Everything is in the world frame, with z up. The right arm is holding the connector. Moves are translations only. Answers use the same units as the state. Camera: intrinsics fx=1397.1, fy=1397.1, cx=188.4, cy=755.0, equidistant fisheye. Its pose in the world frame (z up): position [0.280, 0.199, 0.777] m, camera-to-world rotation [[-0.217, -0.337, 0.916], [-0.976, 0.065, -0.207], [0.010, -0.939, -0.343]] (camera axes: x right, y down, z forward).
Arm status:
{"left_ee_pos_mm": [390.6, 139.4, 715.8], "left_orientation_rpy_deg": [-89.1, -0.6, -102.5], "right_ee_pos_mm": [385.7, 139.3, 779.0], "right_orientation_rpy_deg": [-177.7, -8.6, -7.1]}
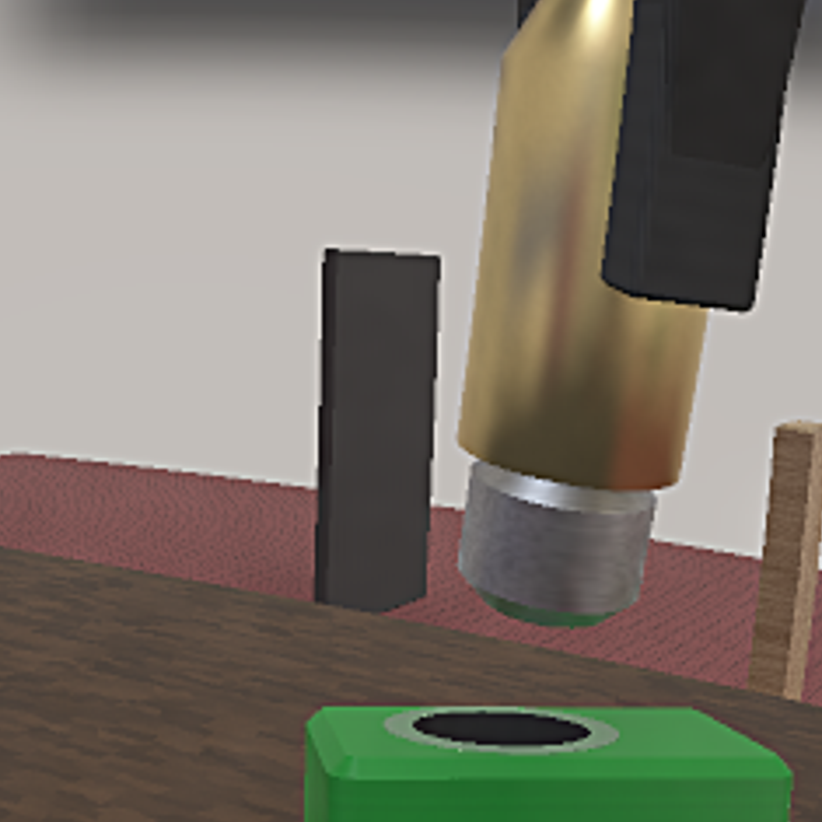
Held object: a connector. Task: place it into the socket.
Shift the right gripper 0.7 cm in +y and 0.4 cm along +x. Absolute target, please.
[389.7, 146.3, 779.0]
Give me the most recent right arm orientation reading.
[-177.7, -8.6, -7.1]
